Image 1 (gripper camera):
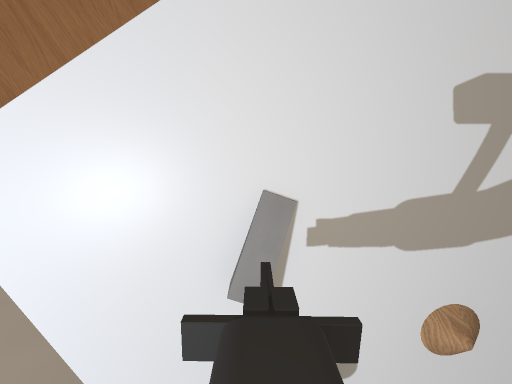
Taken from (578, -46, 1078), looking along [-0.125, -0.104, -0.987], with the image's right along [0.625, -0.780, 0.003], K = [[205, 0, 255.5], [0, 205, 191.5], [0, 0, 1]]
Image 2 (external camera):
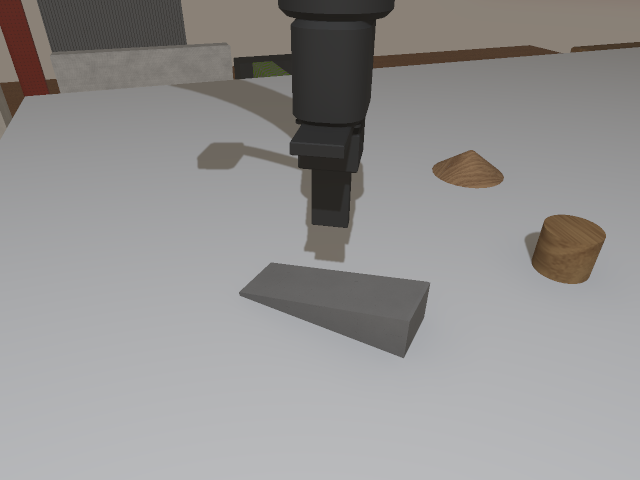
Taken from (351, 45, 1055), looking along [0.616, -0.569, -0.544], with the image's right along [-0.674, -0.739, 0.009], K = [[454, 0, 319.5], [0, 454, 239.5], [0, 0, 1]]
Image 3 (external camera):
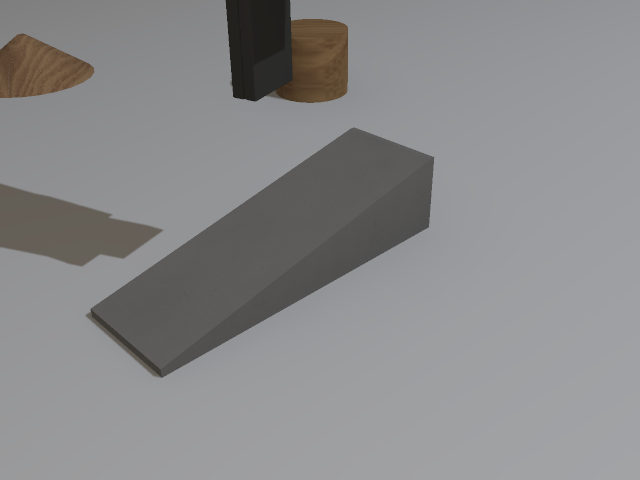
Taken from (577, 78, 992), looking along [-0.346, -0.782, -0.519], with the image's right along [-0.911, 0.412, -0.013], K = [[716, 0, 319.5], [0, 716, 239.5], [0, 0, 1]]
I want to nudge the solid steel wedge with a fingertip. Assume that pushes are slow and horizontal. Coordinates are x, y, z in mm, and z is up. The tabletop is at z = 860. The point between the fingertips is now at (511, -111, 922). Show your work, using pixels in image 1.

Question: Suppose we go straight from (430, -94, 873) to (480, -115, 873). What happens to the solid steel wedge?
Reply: Center of mass: (257, 259)
Path: (204, 292) to (247, 270)
Looking along the push, its line passes 5 mm right of the center of mass.
Pushing on the right turns it counterclockwise.
Answer: It slides, and turns counterclockwise by about 15° (seen from above).
